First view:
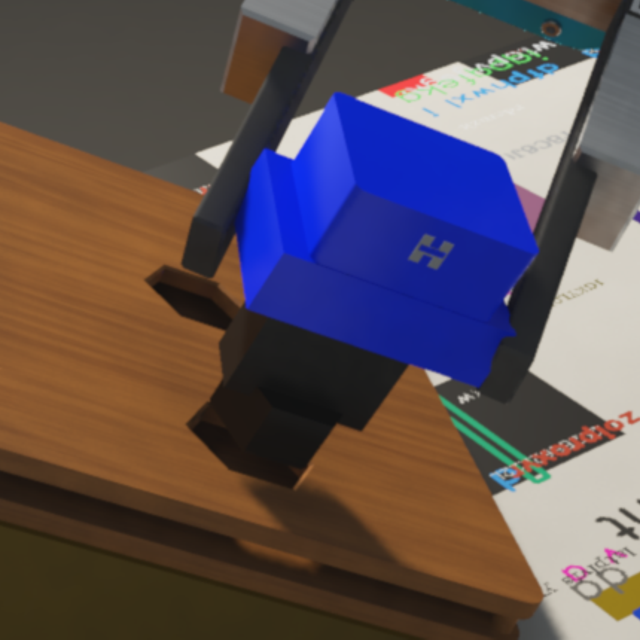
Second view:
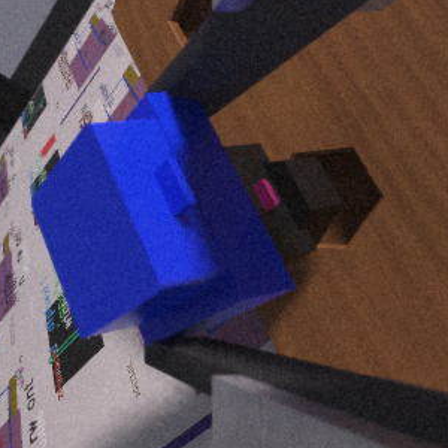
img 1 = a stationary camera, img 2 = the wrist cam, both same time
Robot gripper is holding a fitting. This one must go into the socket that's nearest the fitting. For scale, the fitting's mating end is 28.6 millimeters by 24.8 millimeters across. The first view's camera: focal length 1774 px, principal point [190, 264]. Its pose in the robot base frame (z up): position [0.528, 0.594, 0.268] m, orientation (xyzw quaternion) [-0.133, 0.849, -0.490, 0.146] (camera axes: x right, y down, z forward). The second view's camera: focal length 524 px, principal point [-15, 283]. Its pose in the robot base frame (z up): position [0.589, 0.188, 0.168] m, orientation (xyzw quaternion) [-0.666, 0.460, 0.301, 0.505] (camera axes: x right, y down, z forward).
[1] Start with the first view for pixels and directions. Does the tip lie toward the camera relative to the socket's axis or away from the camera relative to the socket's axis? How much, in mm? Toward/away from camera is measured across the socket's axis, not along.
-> toward, 3 mm

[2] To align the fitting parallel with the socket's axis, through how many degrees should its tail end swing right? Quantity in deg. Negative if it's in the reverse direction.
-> -4.6

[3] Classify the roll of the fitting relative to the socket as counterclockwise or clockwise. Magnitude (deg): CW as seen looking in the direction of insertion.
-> clockwise, 0.4°

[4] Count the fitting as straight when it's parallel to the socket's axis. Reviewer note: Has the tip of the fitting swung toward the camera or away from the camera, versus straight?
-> The tip has swung 10.2° away from the camera.

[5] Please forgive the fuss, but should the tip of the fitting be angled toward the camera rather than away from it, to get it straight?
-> Yes
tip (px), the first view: [266, 422]
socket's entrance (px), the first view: [250, 444]
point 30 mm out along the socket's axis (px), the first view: [311, 331]
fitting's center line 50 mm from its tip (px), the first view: [381, 250]
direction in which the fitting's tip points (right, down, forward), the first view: [-0.44, 0.73, 0.53]
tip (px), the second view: [293, 203]
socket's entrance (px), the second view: [318, 199]
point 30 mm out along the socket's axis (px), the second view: [261, 200]
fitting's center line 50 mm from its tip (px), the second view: [155, 226]
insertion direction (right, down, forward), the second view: [0.83, -0.09, 0.55]
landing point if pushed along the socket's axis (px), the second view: [307, 203]
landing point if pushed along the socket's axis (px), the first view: [250, 451]

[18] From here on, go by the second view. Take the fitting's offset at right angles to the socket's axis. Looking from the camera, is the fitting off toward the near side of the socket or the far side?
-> Far side

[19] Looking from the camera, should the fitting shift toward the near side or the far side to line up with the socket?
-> Near side
